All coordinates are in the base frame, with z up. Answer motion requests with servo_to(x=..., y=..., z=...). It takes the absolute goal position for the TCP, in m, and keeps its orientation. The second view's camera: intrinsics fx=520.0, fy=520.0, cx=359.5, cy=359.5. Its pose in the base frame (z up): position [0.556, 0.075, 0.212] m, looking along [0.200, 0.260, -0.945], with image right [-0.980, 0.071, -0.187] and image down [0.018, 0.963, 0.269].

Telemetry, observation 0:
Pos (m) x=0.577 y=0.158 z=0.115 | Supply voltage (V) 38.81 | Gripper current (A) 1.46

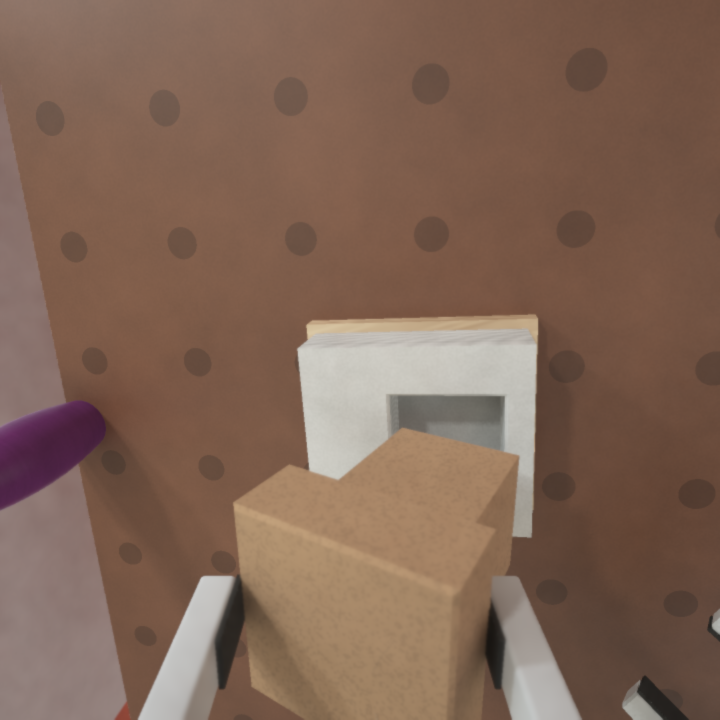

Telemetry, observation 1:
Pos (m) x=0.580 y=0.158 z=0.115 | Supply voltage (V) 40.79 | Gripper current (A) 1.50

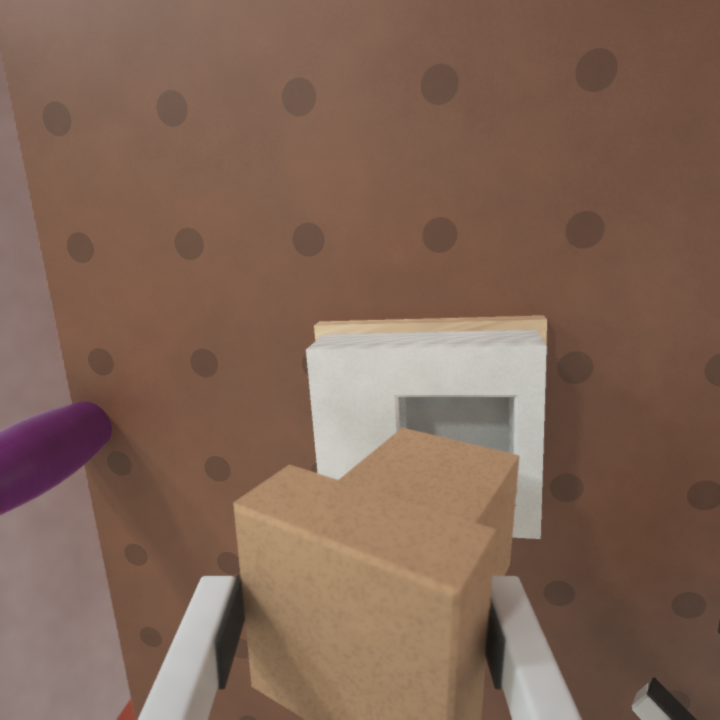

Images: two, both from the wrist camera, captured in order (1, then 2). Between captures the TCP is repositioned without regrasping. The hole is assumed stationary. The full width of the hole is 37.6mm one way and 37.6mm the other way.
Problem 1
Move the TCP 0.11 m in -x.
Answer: servo_to(x=0.470, y=0.158, z=0.115)
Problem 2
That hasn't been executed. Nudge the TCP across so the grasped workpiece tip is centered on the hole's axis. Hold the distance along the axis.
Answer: servo_to(x=0.580, y=0.152, z=0.115)
